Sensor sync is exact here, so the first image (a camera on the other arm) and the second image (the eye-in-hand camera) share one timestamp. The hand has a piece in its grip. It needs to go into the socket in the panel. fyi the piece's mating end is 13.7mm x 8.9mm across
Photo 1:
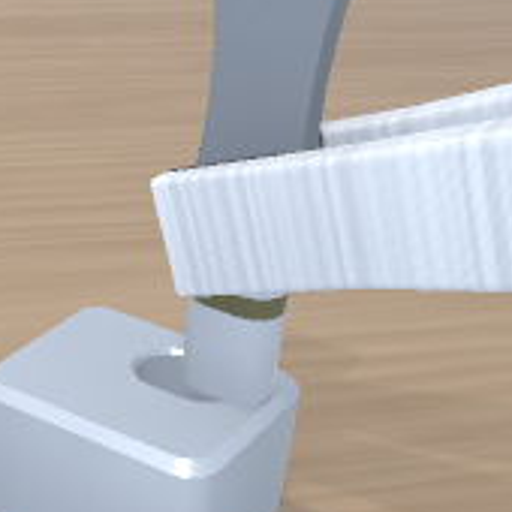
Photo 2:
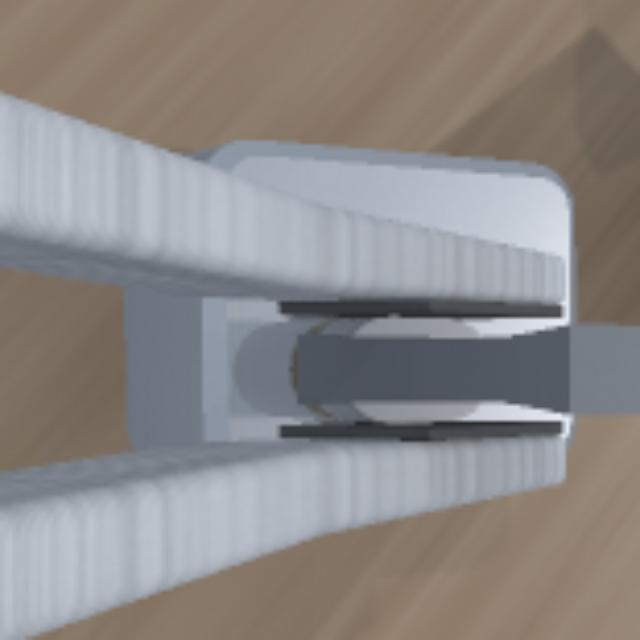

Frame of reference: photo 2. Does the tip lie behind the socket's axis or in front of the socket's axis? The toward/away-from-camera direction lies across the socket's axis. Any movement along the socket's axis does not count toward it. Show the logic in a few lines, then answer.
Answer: Photo 2: tip at (303, 369), socket at (361, 360)
Photo 1: tip at (225, 384), socket at (187, 374)
Let g be the gap along the axis, d the offset away from photo 2's camera, and s the offset downward in photo 2
s ≈ 0.8 mm
In photo 2 it looks -5.2 mm out along the axis: 0.41 g + 0.91 d - 0.01 s = -5.2
In photo 1 it looks -0.8 mm out along the axis: 0.86 g + 0.23 d + 0.45 s = -0.8
Solving: g = 0.2 mm, d = -5.8 mm
Final answer: In front

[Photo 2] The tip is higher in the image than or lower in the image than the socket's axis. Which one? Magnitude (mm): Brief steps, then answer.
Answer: Tip at (303, 369), socket at (361, 360)
Gap along the axis ≈ 0.1 mm
Pushed straight in, it lands at (302, 369)
Its miss has a component of 8.8 px toward the bottom of the picture
Scale that way ≈ 10.4 px/mm
Offset = 8.8 / 10.4 = 0.8 mm
Final answer: 0.8 mm lower

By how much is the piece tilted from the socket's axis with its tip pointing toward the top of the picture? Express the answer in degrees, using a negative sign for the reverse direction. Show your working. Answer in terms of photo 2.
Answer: Tip at (303, 369)
50 mm back along its center line: (585, 369)
If it were straight, that would be at (585, 369)
The difference has a component of 0.0 px toward the top of the picture
At about 13.66 px/mm, that's 0.0 / 13.66 = 0.0 mm
Its tail end leans asin(0.0 / 50) = 0° that way
Final answer: 0
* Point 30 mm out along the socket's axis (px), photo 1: (210, 176)
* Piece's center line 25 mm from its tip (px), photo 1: (248, 221)
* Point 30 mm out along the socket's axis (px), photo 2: (517, 359)
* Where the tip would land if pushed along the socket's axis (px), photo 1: (225, 385)
